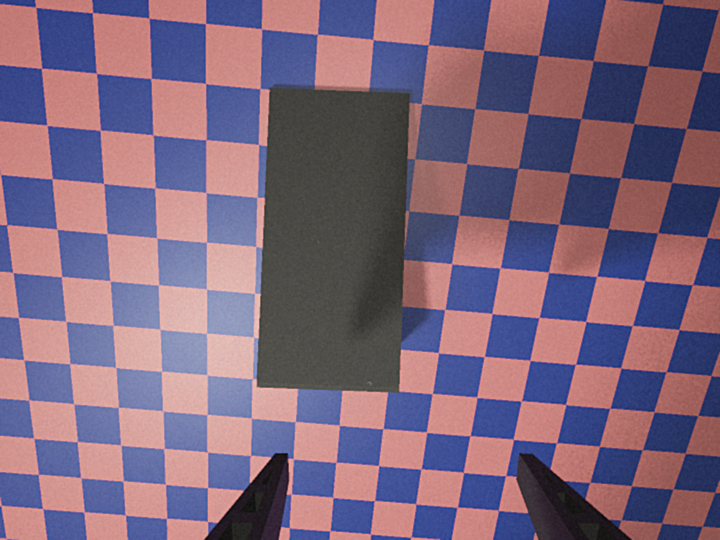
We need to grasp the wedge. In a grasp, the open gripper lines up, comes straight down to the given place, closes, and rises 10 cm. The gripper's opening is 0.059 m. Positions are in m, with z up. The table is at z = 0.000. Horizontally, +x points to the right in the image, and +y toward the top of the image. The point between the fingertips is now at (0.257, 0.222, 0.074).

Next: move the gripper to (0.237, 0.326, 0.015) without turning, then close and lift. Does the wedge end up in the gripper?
No.

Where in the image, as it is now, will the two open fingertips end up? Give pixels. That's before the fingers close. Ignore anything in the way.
(242, 68) and (424, 67)
